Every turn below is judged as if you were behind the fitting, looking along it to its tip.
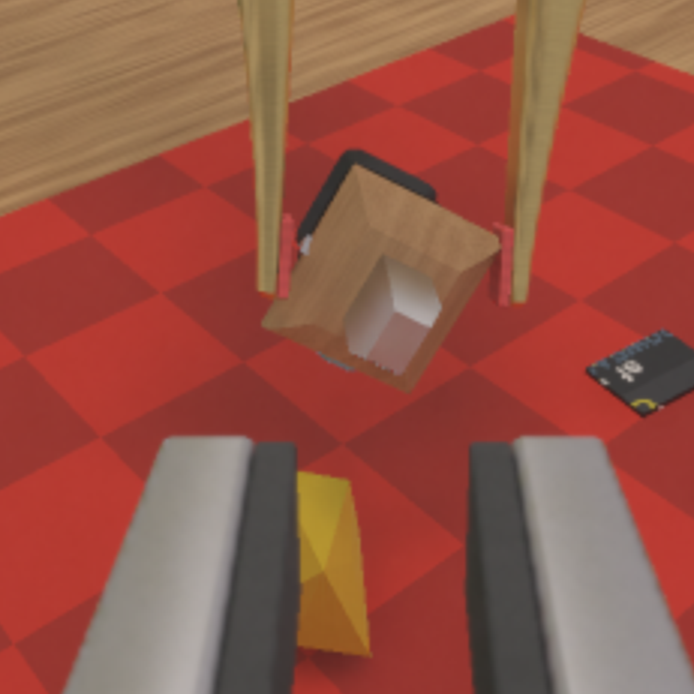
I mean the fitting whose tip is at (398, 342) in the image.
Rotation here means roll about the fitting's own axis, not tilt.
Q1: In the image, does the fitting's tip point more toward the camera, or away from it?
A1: Toward

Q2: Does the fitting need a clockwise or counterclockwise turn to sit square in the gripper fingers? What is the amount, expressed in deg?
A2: Clockwise, 24.5°

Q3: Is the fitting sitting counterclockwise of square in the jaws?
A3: Yes
